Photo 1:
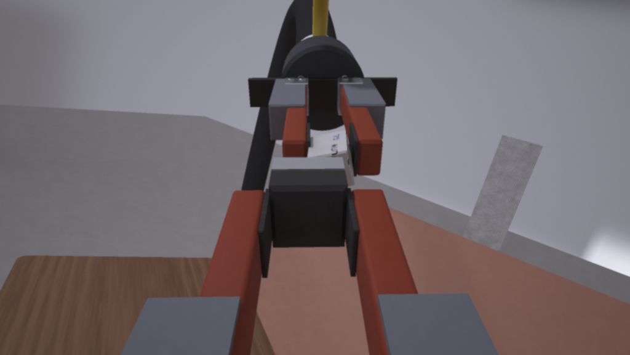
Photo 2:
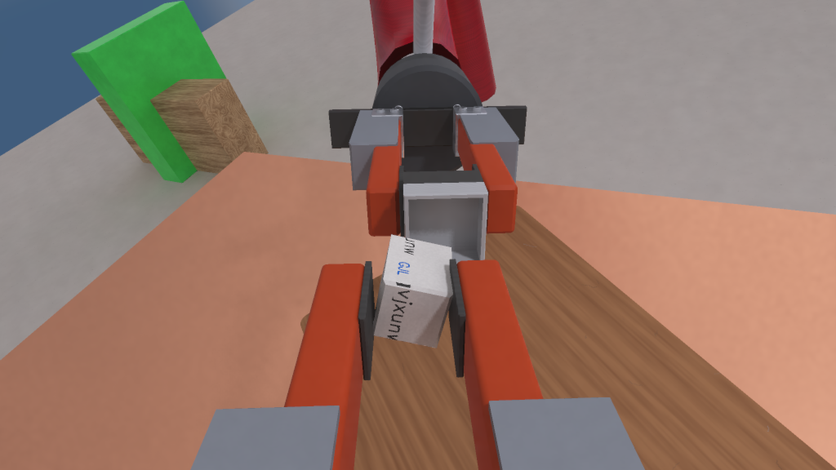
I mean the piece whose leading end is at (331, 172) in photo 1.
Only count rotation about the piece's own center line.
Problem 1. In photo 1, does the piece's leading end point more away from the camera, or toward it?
toward
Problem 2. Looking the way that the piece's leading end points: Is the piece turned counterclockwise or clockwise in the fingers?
clockwise
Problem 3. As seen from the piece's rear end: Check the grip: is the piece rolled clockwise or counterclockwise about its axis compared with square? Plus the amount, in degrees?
clockwise, 14°
